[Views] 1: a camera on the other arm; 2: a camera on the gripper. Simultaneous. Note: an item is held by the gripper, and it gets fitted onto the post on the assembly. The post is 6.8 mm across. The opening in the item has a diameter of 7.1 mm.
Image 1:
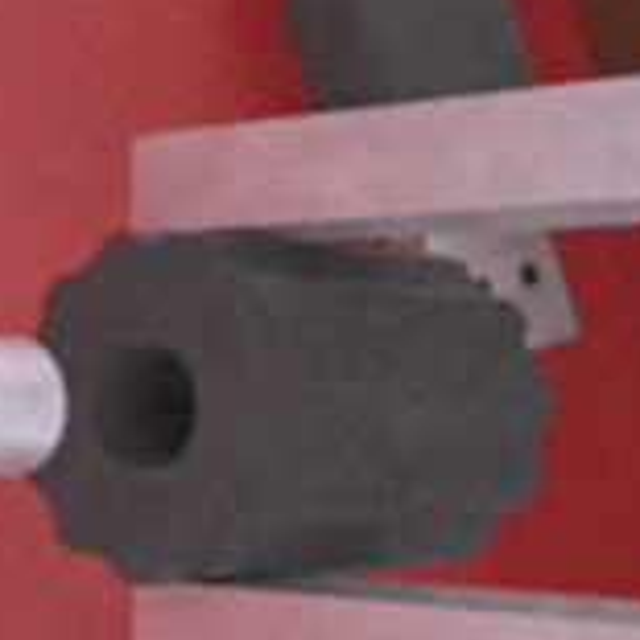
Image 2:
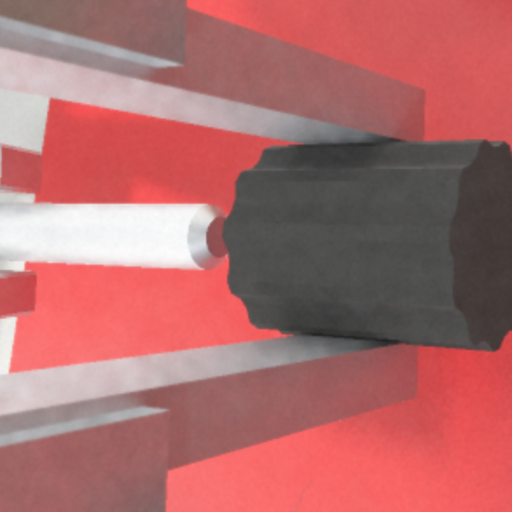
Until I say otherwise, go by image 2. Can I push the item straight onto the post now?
Yes. It's lined up and straight, so slide it straight on.
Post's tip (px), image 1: [31, 405]
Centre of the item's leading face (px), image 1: [142, 406]
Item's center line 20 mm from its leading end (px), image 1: [376, 409]
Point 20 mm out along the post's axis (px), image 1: [286, 408]
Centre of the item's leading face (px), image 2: [285, 238]
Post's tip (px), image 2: [219, 237]
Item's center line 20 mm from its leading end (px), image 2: [469, 243]
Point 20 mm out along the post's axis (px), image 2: [389, 241]
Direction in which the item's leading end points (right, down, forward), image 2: [-0.90, 0.00, 0.44]
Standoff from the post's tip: 8.2 mm
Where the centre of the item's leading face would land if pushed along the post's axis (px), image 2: [219, 237]
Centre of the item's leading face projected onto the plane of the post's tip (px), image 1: [31, 405]
